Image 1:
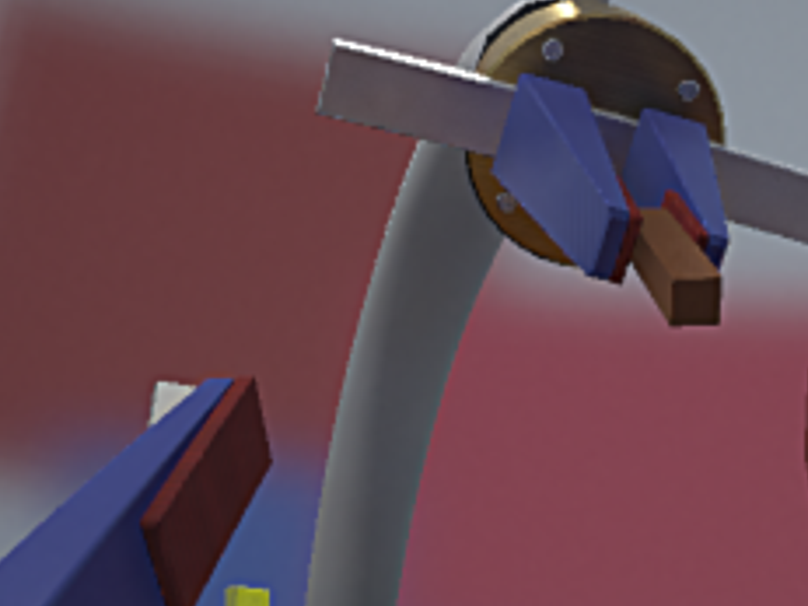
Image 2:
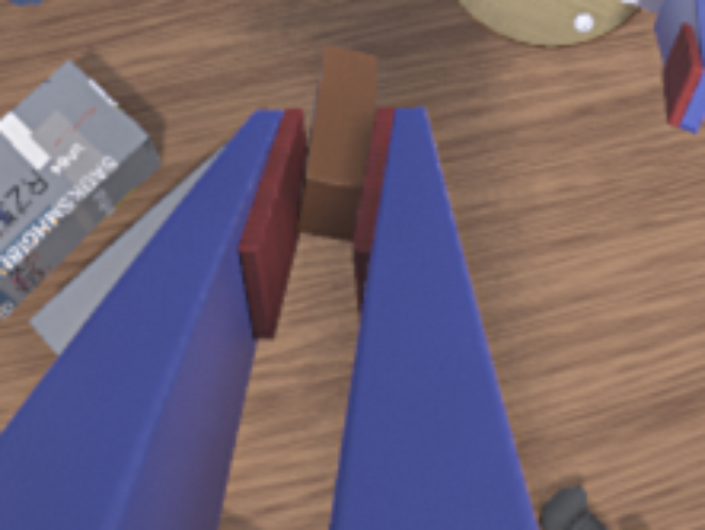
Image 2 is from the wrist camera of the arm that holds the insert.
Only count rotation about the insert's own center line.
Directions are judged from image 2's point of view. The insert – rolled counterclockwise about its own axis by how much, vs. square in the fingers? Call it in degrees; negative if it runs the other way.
-16
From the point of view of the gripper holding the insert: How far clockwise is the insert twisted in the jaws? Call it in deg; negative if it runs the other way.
16
